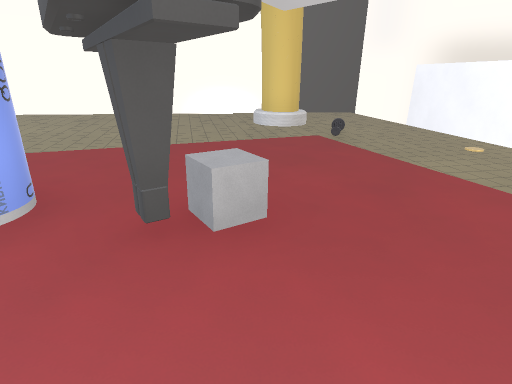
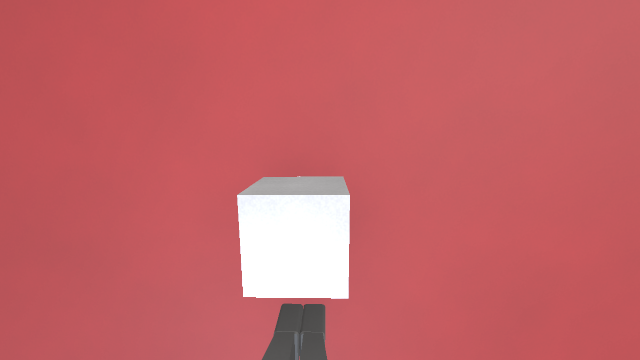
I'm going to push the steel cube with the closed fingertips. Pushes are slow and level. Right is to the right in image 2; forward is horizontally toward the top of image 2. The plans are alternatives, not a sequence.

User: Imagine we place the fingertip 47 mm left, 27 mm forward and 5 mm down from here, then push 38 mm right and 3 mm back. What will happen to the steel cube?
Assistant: It slides, and turns counterclockwise by about 30° (seen from above).

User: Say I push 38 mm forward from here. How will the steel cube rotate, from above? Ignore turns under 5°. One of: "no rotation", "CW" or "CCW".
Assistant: no rotation

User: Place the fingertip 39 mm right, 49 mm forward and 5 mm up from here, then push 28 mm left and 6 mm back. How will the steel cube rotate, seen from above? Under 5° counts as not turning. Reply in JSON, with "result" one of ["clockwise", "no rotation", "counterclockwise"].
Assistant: {"result": "no rotation"}

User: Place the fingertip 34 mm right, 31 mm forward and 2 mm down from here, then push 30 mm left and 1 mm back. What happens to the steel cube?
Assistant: It slides, and turns clockwise by about 20° (seen from above).

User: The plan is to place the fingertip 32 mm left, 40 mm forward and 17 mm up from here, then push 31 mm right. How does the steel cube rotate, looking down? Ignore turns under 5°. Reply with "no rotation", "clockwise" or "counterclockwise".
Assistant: no rotation

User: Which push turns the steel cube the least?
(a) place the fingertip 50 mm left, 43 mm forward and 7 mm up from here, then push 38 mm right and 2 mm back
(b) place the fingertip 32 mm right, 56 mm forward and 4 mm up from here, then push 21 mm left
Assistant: (a)

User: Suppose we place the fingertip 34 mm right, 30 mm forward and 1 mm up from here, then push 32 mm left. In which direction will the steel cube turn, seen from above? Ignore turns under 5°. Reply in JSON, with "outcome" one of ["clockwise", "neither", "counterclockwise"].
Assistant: {"outcome": "clockwise"}

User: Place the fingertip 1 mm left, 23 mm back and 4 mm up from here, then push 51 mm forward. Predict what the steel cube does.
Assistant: It slides along with almost no turn.

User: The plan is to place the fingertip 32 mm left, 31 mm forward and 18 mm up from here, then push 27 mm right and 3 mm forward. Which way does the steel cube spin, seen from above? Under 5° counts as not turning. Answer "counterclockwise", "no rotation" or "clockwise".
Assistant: counterclockwise

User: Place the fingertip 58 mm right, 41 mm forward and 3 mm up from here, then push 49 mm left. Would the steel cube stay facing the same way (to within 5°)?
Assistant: Yes.

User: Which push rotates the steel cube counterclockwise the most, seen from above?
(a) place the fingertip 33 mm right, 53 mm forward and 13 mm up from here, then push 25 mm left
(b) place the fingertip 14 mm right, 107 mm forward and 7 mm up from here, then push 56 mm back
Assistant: (a)
